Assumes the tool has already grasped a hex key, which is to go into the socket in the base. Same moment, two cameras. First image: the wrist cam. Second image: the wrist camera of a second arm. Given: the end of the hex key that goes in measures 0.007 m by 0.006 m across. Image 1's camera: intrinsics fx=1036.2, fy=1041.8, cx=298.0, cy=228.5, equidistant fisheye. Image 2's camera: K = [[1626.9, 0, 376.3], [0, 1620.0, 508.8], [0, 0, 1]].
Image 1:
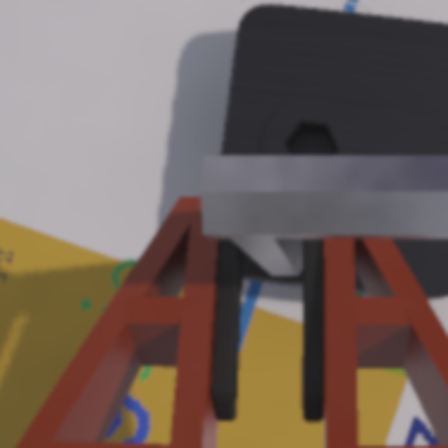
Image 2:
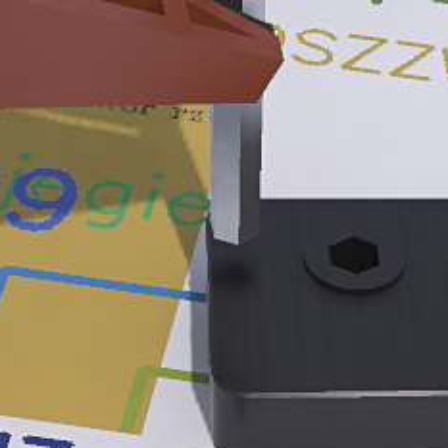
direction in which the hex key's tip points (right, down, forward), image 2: [-0.08, 0.63, 0.77]
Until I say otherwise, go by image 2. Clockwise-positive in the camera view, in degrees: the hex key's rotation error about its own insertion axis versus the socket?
-6°
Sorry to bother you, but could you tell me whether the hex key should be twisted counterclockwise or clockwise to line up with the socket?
Clockwise
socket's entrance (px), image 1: [311, 145]
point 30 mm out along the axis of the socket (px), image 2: [371, 69]
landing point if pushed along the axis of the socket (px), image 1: [286, 255]
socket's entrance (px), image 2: [354, 253]
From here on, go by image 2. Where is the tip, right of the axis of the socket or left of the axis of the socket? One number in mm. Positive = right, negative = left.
-16.2
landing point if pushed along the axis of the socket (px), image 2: [234, 244]
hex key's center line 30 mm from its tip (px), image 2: [236, 38]
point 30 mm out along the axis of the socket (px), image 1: [310, 101]
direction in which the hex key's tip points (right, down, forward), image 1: [0.03, 0.09, 1.00]
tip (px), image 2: [234, 229]
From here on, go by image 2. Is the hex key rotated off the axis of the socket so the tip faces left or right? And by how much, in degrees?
0 degrees
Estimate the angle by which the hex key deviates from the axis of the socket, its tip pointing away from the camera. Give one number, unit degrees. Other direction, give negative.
-1
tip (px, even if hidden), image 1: [285, 254]
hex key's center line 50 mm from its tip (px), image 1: [262, 217]
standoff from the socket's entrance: 2.7 mm
